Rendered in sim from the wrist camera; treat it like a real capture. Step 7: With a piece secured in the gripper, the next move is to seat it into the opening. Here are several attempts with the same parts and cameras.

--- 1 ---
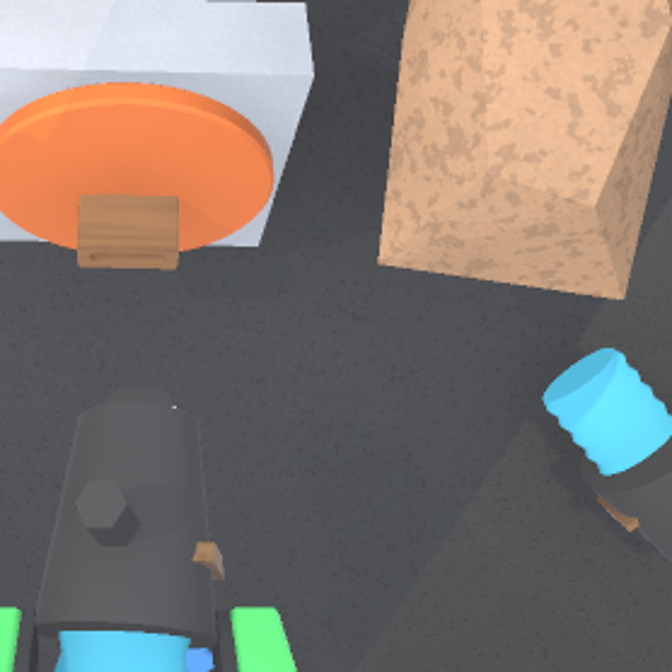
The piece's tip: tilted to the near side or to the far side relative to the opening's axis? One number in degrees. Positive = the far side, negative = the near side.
6
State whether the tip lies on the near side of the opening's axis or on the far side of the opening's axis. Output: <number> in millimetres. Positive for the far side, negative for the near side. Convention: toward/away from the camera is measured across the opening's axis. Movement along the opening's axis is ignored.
0

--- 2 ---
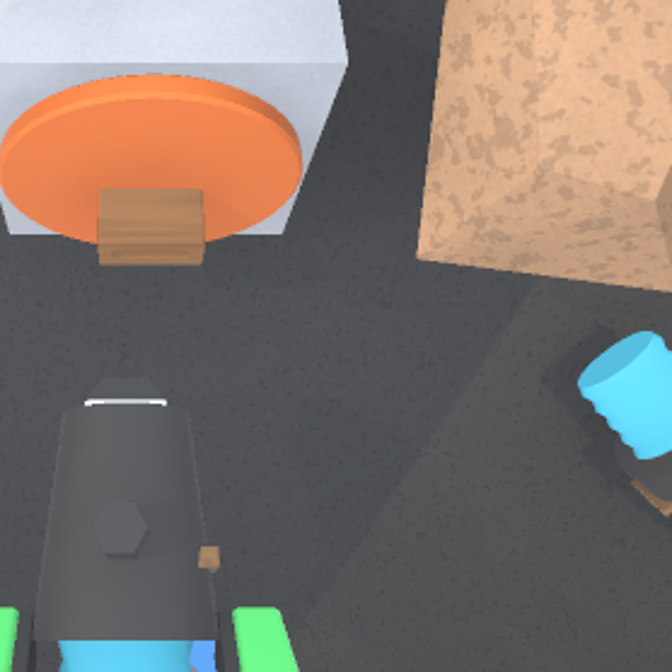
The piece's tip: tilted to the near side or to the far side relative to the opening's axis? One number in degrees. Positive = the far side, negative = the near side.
0
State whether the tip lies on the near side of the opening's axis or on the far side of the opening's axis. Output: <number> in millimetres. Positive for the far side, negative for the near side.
-1

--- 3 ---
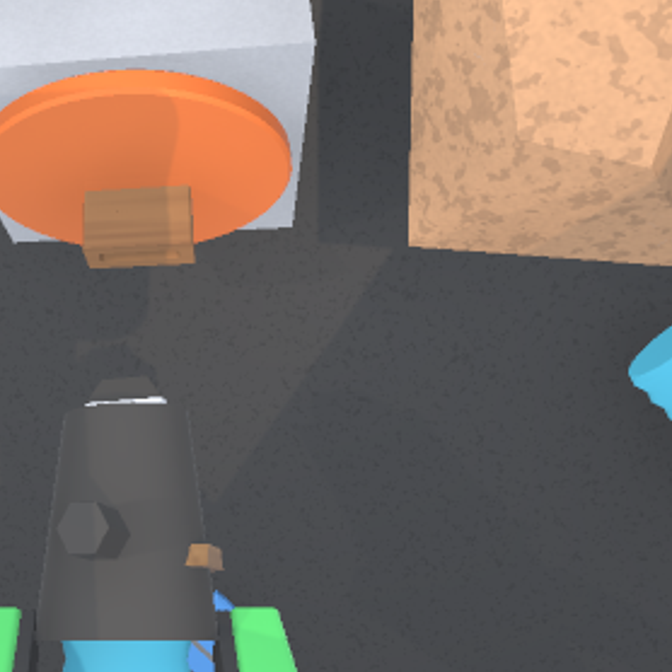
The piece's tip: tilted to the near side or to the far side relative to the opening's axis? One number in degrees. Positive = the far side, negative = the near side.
0
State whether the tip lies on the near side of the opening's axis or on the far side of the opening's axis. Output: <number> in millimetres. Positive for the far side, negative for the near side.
3

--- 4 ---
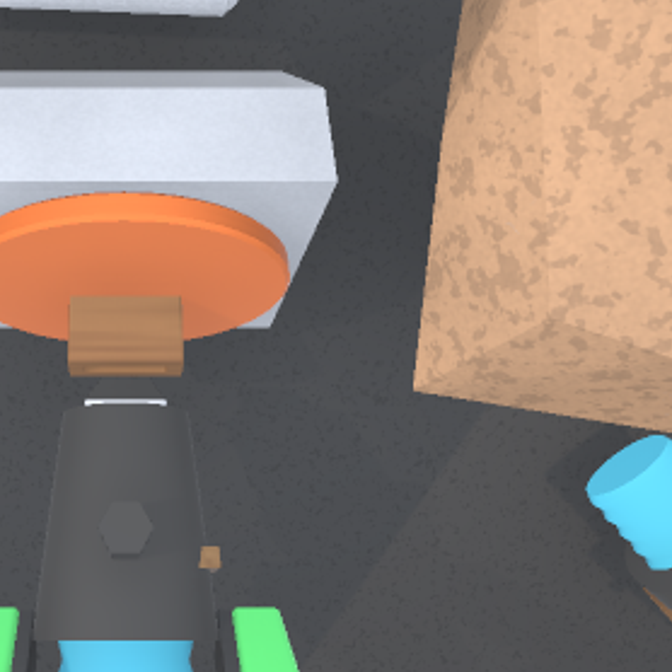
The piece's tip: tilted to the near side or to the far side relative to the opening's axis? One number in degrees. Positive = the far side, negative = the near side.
0
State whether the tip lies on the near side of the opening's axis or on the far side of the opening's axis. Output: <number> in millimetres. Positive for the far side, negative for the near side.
0

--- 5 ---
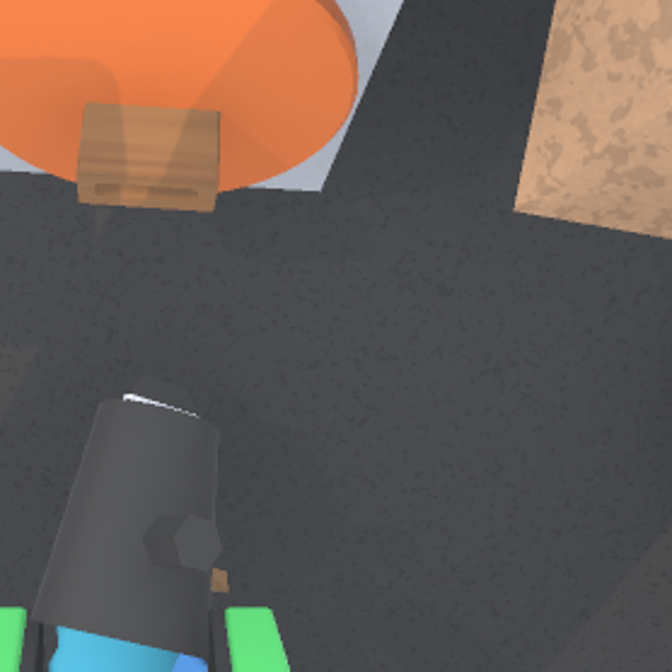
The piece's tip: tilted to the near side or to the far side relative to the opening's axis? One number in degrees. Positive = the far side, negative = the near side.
0
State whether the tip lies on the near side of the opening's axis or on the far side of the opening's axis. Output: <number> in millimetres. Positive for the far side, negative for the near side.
33
